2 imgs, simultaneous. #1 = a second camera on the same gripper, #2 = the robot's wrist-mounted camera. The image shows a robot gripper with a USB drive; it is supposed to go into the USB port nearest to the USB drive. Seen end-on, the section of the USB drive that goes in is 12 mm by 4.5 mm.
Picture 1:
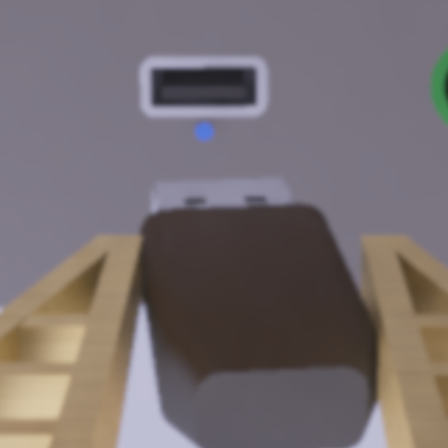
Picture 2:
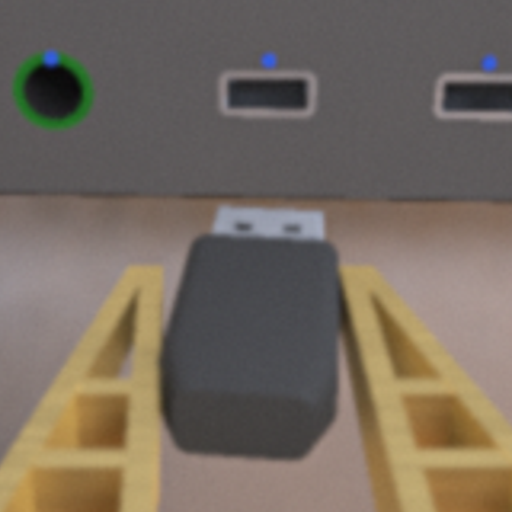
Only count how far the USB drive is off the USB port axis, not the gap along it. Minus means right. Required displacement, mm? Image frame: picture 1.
1.0 mm
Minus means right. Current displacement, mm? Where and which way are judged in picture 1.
-1.0 mm
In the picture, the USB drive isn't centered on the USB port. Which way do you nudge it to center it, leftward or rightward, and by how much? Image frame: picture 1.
Leftward, 1.0 mm
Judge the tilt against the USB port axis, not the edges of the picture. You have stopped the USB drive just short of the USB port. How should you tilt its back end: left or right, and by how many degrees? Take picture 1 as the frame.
Left, 5°
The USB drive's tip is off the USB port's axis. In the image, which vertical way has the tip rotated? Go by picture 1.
Up
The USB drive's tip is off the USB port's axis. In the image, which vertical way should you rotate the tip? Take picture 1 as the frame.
Down
